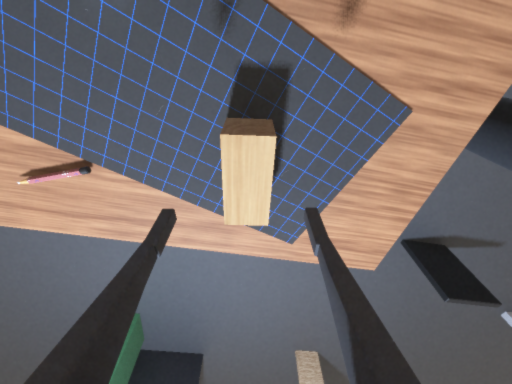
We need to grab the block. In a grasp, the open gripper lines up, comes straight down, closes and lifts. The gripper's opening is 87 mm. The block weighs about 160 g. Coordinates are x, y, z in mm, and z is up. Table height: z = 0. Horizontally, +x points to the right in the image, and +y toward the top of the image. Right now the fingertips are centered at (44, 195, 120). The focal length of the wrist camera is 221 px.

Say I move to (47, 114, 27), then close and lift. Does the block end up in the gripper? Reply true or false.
false

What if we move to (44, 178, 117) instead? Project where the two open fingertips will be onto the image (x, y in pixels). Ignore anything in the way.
(182, 230) and (300, 229)

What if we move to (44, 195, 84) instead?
(189, 186) and (295, 185)

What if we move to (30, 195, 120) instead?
(155, 214) and (284, 213)
